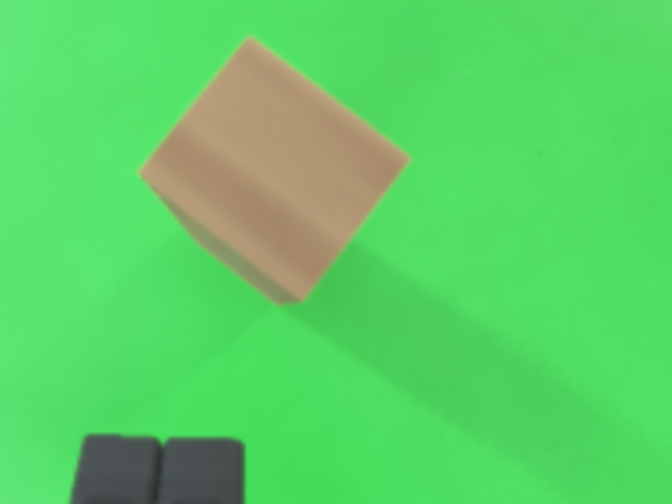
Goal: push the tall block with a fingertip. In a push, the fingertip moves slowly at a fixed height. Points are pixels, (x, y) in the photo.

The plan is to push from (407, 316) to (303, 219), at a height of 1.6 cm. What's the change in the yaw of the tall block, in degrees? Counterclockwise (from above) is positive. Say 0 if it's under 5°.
29
